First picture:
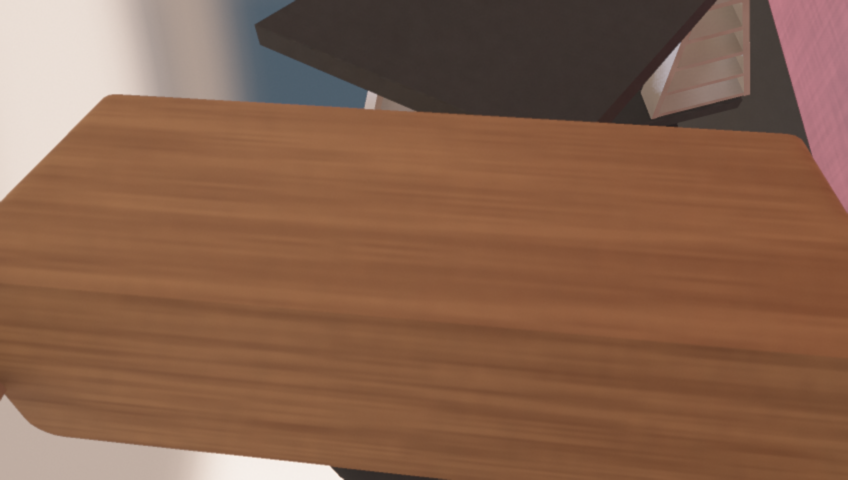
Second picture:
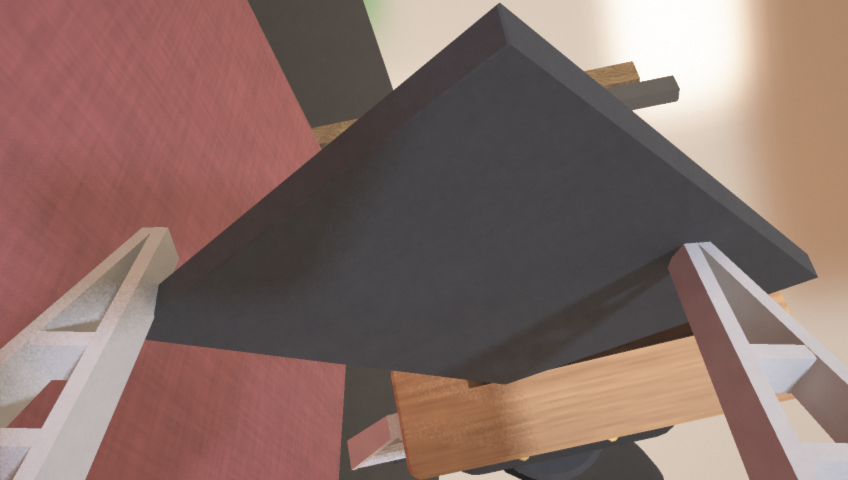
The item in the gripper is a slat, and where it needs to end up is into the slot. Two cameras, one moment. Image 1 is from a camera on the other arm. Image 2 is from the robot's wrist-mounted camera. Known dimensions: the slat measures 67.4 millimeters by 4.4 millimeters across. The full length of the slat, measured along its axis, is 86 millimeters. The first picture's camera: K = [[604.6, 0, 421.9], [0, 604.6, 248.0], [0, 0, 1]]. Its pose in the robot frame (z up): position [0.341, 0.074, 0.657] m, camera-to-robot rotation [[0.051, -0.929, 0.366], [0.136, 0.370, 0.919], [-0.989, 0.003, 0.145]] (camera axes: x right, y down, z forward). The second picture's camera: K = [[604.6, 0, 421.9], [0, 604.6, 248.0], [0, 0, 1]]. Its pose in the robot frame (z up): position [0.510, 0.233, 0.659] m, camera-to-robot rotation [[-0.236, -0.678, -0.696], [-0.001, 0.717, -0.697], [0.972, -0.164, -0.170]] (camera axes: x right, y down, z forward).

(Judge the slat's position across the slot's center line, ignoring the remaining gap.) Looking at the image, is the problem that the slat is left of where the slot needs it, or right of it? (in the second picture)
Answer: It's right of it.
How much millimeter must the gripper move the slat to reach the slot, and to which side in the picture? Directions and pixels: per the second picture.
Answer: 4 mm to the left
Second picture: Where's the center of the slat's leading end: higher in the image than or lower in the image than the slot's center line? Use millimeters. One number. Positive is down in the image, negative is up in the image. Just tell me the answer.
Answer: 0
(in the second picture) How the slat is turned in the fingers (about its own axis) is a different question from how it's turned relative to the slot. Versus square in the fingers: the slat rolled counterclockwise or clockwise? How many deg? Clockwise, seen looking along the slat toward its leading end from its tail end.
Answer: Counterclockwise, 12.4 degrees
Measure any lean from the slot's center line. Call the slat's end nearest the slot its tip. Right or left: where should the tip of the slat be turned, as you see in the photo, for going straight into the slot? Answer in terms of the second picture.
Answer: left
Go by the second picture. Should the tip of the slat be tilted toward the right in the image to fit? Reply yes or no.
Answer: no
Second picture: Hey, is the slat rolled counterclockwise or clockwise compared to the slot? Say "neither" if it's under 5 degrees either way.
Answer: neither
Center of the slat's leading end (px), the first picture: (390, 91)
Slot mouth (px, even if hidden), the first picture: (395, 160)
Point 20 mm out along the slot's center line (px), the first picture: (413, 90)
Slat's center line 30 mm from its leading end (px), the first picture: (487, 15)
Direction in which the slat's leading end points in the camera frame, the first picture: [-0.61, 0.62, -0.50]
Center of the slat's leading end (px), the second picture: (633, 329)
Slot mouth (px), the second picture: (604, 345)
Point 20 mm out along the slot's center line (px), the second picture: (610, 330)
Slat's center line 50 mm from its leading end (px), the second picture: (475, 283)
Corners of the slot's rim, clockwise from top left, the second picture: (464, 367), (748, 298), (757, 320), (468, 388)
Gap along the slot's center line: 22 mm
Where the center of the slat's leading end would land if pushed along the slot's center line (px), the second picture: (624, 346)
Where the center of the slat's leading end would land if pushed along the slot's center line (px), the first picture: (366, 165)
